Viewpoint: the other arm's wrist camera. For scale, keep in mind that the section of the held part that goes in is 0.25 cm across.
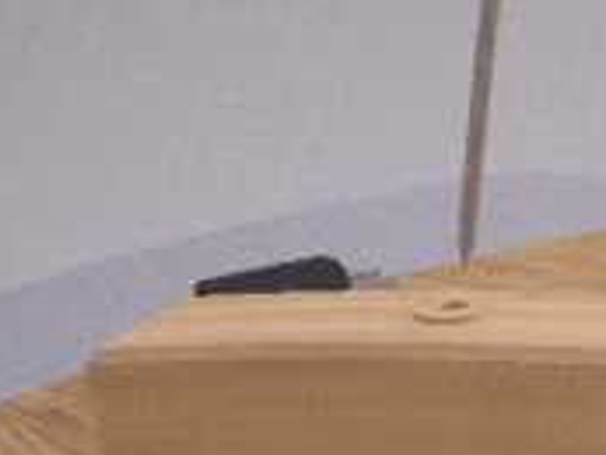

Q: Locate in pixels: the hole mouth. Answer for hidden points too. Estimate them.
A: [453, 305]
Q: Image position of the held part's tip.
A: [464, 270]
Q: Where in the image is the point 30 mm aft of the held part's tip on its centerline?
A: [485, 50]
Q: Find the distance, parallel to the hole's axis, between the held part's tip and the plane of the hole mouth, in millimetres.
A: 8 mm
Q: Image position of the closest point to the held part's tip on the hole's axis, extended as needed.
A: [451, 255]
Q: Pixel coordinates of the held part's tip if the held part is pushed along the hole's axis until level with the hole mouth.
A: [466, 324]
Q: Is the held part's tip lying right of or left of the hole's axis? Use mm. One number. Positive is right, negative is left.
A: +2
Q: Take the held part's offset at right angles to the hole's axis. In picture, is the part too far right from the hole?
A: Yes
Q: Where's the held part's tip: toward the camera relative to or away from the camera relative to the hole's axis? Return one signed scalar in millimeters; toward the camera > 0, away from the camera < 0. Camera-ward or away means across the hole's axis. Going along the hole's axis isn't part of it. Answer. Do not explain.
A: +11
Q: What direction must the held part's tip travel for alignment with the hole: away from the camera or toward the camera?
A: Away
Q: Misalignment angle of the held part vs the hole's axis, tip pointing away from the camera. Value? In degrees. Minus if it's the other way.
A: +5
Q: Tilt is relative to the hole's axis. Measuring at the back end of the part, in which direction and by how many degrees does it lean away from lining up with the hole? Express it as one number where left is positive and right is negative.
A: -7°
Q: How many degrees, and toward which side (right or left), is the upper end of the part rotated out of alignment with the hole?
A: 7° to the right
